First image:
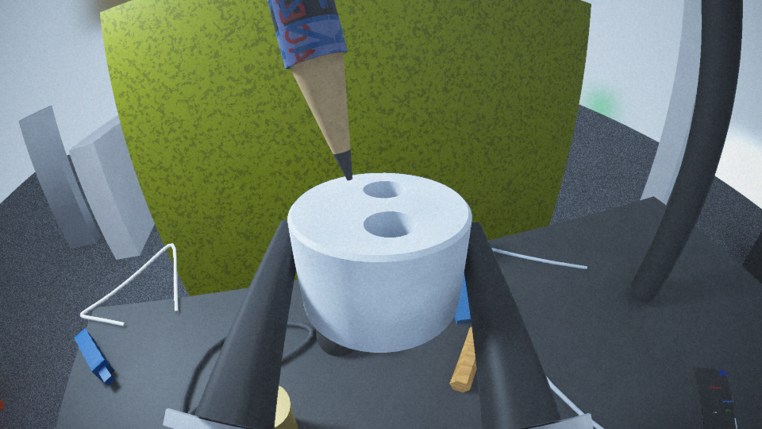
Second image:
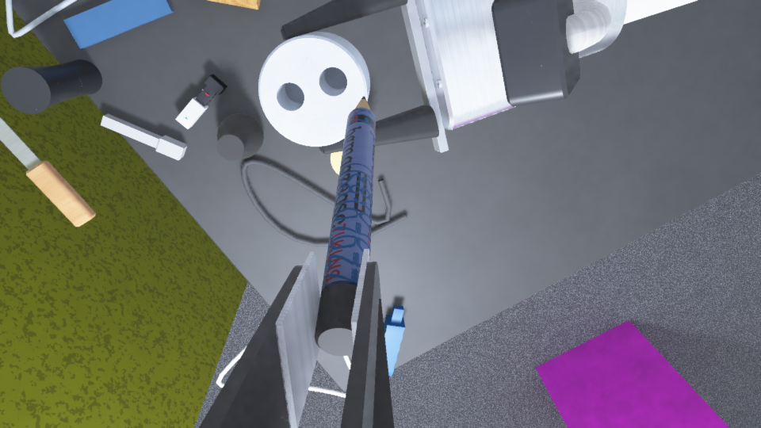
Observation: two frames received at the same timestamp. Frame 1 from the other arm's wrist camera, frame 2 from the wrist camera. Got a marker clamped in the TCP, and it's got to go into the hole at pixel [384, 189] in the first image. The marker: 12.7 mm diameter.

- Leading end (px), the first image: (349, 179)
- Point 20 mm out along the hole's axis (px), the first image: (383, 132)
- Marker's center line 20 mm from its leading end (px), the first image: (324, 87)
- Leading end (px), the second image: (363, 97)
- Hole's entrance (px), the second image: (290, 96)
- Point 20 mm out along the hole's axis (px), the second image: (282, 104)
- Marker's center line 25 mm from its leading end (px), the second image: (361, 119)
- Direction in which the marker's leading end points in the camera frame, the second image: [0.01, -0.60, 0.80]
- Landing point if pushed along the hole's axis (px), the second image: (365, 90)
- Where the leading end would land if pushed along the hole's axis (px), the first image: (354, 255)

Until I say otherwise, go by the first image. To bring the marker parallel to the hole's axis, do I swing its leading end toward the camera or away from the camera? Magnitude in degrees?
3 deg away

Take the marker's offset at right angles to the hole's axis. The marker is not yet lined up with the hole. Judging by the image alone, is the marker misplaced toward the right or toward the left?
Toward the left

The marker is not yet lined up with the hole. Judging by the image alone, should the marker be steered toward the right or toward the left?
Toward the right

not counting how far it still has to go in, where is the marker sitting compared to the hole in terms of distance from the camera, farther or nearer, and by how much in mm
nearer, 39 mm

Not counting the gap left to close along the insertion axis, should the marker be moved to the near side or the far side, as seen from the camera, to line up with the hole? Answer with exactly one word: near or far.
far

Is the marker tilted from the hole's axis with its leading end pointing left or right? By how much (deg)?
13 deg right

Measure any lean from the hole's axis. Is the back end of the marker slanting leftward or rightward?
It slants leftward.

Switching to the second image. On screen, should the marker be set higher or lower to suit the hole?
lower

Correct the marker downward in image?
Yes
